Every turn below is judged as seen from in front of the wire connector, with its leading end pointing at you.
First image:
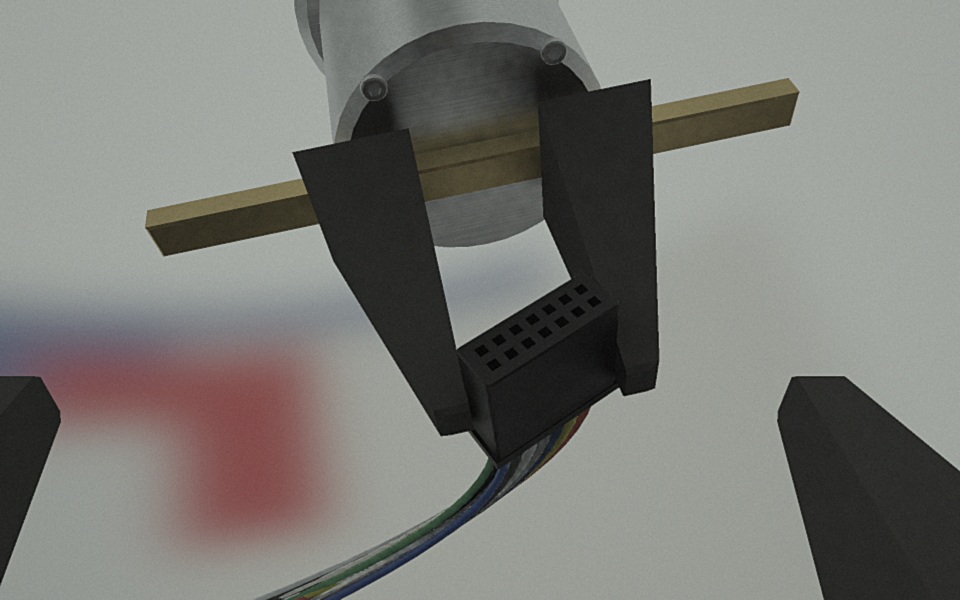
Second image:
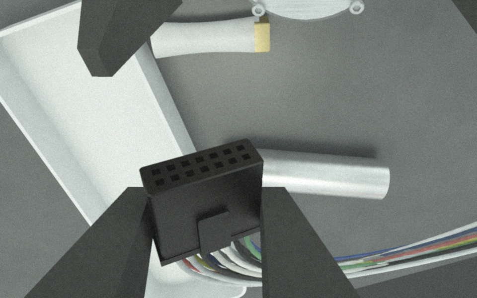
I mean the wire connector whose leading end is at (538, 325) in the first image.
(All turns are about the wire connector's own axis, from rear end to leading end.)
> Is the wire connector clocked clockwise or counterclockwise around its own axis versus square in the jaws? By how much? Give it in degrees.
counterclockwise, 23 degrees
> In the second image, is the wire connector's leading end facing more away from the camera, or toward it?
toward
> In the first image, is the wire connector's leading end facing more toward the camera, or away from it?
toward
